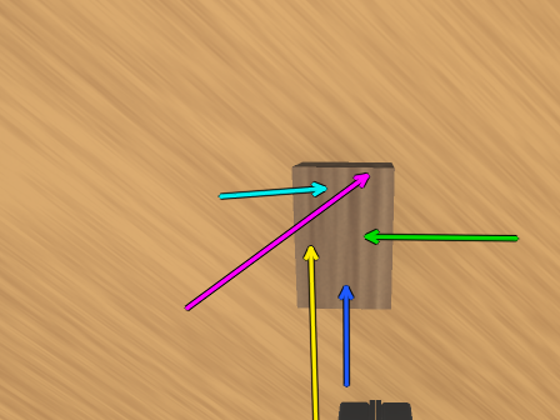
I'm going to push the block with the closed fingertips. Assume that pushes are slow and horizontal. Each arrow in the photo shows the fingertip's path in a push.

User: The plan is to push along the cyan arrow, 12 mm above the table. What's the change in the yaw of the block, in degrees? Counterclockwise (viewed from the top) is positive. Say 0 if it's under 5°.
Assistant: -26
